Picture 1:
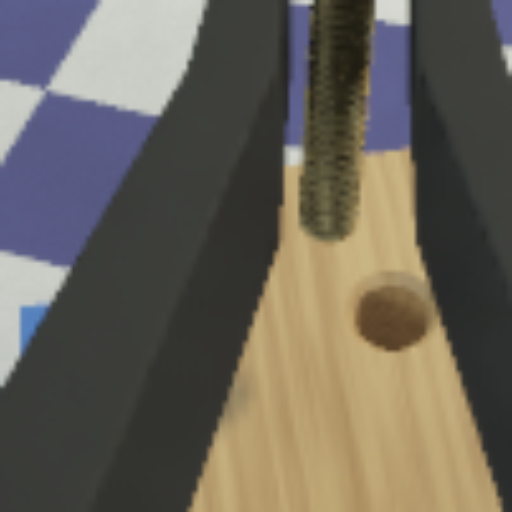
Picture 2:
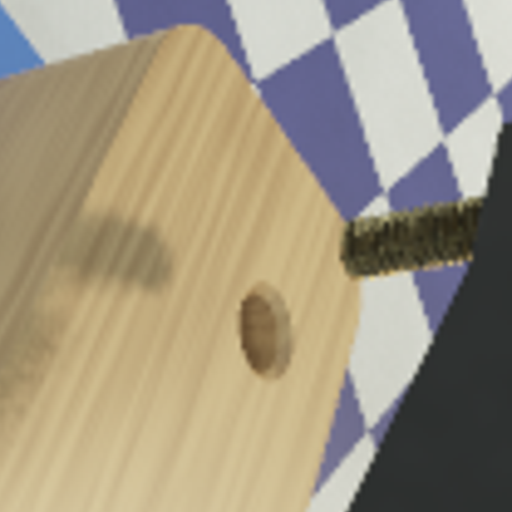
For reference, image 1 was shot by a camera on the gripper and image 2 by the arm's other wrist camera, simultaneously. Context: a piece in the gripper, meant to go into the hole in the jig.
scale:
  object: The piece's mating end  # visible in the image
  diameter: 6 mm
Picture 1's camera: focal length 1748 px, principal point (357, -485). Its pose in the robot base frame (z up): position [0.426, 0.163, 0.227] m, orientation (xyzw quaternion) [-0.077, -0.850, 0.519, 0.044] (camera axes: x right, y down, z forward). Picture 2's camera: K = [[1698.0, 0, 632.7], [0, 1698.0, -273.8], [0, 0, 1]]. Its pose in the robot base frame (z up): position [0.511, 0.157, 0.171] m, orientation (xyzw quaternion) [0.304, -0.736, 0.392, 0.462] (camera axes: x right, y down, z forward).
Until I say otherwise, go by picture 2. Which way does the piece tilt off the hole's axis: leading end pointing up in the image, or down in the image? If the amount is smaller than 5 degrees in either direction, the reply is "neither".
neither
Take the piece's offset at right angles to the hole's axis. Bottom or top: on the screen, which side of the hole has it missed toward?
top
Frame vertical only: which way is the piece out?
Toward the top
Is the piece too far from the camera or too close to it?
Too close to the camera, by 3 mm.
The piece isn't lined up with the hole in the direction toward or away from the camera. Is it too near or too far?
Too near
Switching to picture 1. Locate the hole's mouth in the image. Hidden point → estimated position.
(392, 310)
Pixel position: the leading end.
(327, 219)
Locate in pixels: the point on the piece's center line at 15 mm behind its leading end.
(335, 107)
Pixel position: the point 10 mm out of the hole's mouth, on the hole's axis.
(392, 241)
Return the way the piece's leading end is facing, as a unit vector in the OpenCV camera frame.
[-0.06, 0.89, 0.45]
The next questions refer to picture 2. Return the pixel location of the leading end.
(351, 250)
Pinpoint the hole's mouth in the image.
(266, 331)
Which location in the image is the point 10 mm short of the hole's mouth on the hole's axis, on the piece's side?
(354, 310)
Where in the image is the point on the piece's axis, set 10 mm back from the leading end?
(446, 233)
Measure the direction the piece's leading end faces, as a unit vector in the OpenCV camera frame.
[-0.94, 0.24, 0.25]
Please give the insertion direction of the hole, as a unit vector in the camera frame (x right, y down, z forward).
[-0.92, 0.30, 0.27]
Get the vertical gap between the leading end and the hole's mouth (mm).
13
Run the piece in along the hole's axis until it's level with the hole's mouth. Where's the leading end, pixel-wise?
(240, 277)
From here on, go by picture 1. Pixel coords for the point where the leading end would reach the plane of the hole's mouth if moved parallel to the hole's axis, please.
(329, 306)
